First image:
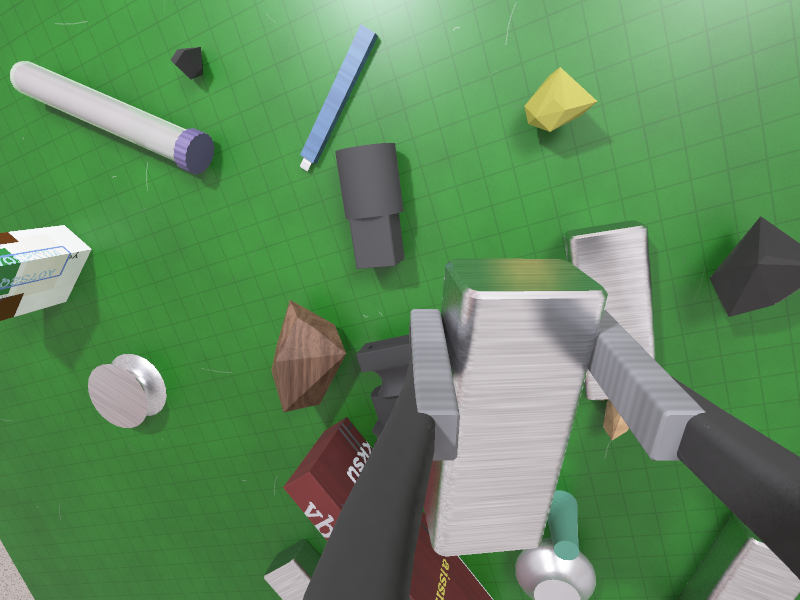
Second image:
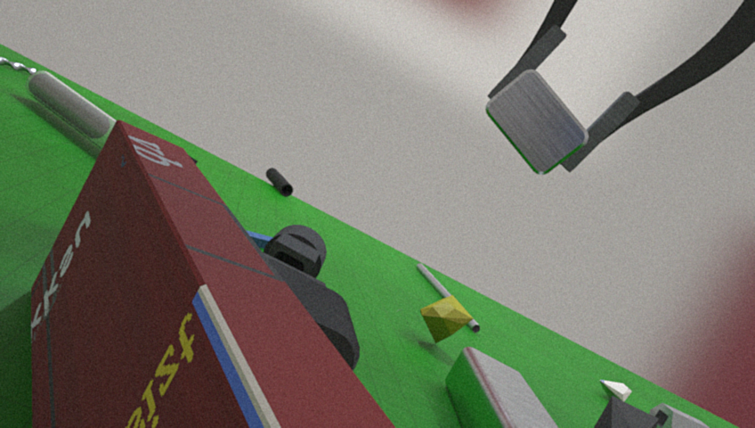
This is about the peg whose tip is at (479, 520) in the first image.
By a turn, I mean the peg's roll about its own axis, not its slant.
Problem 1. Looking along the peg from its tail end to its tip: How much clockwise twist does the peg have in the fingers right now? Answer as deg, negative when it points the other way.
-7
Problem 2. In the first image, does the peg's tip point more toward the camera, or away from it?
Away
